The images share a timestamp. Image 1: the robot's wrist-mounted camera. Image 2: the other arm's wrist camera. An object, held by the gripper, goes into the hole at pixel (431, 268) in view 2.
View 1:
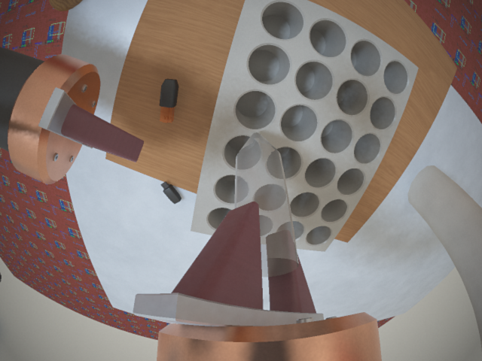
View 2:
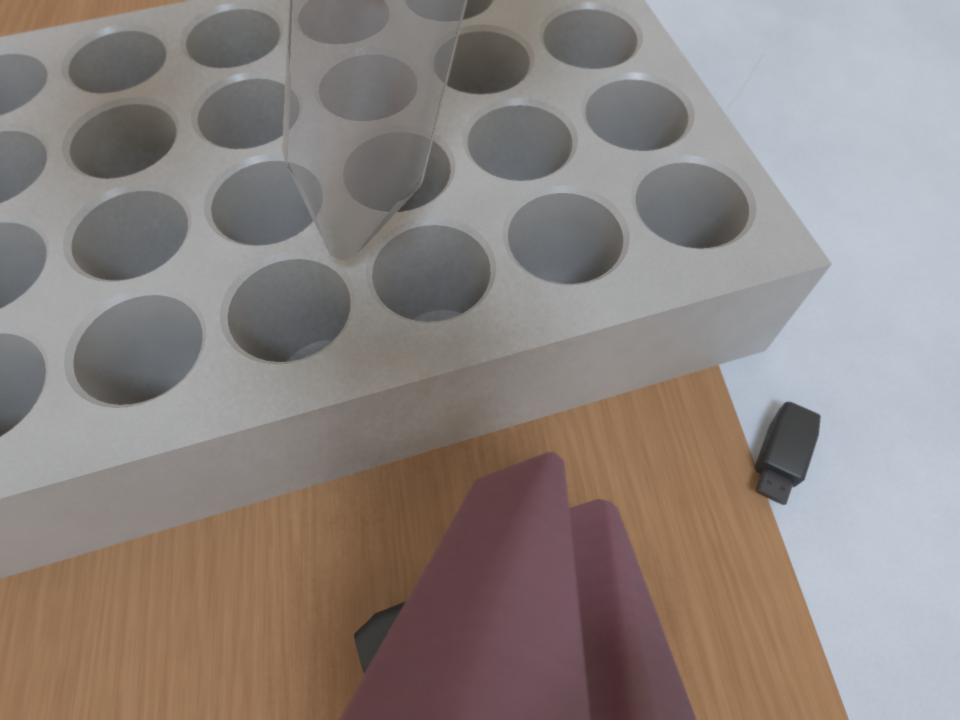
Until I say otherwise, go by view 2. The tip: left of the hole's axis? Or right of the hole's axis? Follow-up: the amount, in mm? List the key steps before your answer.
Tip at (342, 249), hole at (431, 268)
Gap along the axis ≈ 9.6 mm
Pushed straight in, it lands at (350, 273)
Its miss has a component of 79.9 px left
Scale that way ≈ 4.1 px/mm
Offset = 79.9 / 4.1 = 19.5 mm
=> left, 19.5 mm
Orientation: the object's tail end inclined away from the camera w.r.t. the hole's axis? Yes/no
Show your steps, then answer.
If it were straight, the object would be seen about 40° from end-on
It's seen about 46° from end-on
Its tail end leans 46 - 40 = 6° away from the camera, so its tip points towards the camera
=> yes
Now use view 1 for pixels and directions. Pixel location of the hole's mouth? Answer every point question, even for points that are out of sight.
(242, 153)
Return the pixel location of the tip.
(256, 136)
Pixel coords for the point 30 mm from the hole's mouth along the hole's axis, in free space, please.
(243, 171)
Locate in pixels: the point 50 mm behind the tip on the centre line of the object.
(261, 192)
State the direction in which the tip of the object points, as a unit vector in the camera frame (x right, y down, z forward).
[0.00, -0.75, 0.66]
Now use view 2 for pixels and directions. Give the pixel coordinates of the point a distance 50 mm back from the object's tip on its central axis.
(372, 41)
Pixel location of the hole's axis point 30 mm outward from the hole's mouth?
(419, 180)
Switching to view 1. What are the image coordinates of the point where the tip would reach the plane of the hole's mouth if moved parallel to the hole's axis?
(255, 132)
